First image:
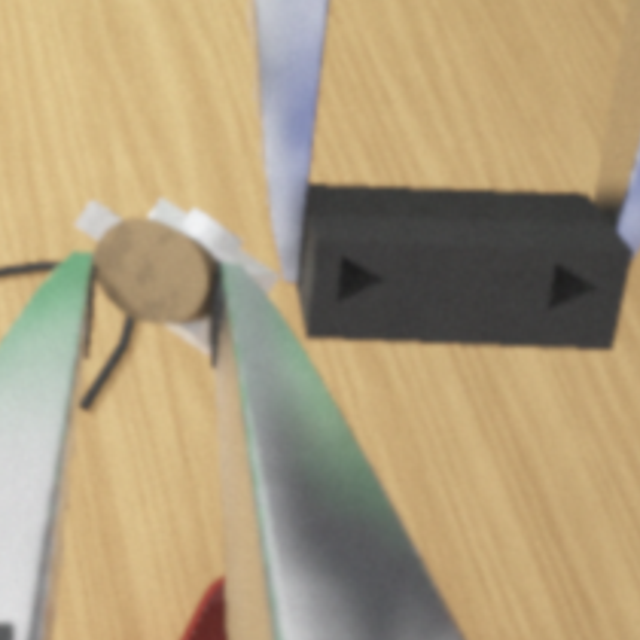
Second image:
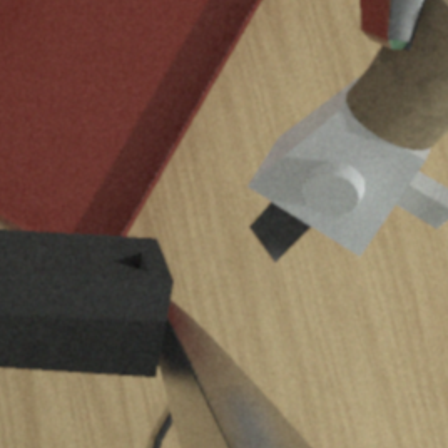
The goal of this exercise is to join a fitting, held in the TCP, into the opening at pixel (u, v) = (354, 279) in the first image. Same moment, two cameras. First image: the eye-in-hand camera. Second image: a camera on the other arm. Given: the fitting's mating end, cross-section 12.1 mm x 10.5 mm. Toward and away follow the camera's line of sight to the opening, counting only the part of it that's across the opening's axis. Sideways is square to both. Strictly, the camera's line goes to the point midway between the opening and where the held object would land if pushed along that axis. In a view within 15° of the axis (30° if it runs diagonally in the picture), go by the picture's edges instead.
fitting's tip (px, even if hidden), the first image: [203, 282]
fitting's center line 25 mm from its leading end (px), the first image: [189, 279]
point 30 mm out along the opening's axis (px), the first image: [375, 347]
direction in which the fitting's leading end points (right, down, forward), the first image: [0.19, 0.13, 0.97]
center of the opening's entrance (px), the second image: [132, 261]
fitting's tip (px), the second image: [271, 241]
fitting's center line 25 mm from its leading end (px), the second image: [325, 184]
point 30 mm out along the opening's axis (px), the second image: [147, 159]
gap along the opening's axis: 9.7 mm
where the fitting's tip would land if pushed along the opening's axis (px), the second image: [262, 273]
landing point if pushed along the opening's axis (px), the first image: [202, 262]

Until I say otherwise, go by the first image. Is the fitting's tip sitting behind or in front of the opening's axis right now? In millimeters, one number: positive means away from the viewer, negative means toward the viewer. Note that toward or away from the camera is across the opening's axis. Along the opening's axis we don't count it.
-11.1

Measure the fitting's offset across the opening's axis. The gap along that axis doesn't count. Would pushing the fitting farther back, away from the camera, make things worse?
No

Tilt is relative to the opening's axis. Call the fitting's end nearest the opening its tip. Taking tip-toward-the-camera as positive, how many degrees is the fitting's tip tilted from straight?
-31 degrees

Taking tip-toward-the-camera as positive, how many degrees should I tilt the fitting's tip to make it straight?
31 degrees

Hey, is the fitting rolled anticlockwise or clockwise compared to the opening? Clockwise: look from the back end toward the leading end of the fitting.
clockwise

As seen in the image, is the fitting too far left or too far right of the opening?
Too far left

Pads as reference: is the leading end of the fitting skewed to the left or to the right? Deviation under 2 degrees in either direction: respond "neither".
right

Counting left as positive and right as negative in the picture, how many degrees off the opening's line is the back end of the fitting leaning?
3°

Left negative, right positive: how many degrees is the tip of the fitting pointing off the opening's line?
3°

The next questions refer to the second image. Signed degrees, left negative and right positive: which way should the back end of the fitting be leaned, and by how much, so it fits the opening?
-18°

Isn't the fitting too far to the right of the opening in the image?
Yes
